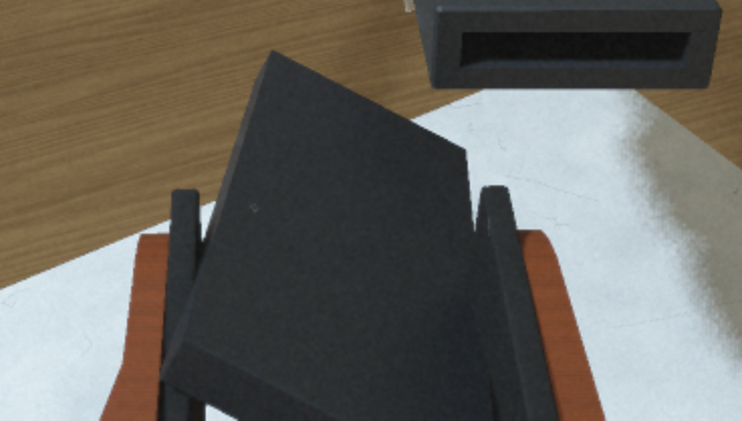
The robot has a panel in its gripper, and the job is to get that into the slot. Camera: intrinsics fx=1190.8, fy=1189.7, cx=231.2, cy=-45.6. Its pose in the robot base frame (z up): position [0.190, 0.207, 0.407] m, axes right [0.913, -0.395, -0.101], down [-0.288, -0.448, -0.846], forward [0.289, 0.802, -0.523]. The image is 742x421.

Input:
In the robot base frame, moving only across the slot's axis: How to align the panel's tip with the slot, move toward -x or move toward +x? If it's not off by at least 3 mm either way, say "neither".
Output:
+x

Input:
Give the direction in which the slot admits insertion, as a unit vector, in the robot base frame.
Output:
[0.42, 0.90, -0.11]

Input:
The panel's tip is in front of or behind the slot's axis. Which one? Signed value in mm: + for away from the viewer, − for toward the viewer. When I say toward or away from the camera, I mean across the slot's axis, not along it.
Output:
0.2

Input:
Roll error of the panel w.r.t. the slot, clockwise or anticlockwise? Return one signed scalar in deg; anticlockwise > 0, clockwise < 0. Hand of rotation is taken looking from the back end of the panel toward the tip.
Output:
-27

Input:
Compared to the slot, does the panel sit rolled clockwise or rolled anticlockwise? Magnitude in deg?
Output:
27° clockwise

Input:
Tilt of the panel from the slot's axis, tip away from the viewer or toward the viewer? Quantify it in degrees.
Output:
11° away

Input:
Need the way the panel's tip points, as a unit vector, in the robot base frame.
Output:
[0.49, 0.83, -0.27]

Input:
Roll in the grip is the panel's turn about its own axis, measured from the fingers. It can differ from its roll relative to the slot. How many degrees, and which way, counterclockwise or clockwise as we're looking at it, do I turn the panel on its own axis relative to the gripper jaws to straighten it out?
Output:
27 degrees counterclockwise

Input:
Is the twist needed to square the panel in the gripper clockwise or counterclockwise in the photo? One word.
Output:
counterclockwise

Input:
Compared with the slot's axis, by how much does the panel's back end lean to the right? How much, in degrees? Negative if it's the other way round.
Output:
-3

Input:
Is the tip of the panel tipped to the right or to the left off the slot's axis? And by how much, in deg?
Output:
3° right

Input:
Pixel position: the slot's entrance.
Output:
(574, 50)

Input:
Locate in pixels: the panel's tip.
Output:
(360, 113)

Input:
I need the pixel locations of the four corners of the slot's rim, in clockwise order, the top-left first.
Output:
(462, 32), (691, 32), (685, 68), (459, 68)

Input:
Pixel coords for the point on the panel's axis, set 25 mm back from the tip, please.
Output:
(350, 217)

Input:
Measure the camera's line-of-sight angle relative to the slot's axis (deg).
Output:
33

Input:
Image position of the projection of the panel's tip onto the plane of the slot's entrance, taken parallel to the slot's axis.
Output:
(359, 102)

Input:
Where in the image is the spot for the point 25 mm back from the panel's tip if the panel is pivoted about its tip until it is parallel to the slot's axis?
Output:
(375, 253)
